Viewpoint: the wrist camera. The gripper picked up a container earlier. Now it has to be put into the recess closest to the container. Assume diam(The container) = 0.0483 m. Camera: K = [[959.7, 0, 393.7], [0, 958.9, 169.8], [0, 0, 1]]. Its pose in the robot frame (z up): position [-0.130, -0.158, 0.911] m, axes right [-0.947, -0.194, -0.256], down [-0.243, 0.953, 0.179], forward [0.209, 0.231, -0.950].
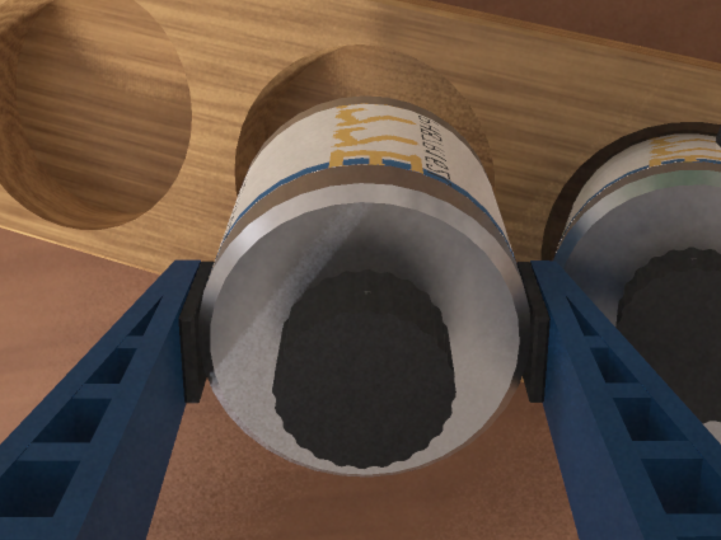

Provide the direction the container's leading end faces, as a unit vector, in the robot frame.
[0.30, -0.10, -0.95]
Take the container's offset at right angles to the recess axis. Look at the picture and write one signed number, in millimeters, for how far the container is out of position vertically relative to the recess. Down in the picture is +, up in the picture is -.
+3.7 mm
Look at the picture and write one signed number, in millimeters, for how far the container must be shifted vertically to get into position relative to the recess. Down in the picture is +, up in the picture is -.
-3.7 mm
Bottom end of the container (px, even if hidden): [367, 214]
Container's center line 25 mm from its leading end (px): [366, 272]
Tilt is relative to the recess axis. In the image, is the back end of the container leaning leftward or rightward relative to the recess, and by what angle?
Rightward, 15.8°
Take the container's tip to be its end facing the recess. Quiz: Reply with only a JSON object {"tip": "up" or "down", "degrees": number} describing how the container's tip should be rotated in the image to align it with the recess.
{"tip": "down", "degrees": 9.1}
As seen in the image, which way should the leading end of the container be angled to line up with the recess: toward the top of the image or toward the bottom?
bottom
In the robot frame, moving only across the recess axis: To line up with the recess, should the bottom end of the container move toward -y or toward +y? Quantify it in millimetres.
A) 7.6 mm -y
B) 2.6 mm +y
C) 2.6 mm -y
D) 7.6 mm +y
C
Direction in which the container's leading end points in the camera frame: [-0.02, -0.34, 0.94]
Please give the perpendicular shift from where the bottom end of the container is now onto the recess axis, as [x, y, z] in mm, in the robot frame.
[6.1, -2.6, 0.0]
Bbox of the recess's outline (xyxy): [234, 45, 494, 310]
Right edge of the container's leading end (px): [482, 209]
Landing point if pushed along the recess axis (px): [385, 200]
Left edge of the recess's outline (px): [234, 174]
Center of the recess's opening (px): [360, 181]
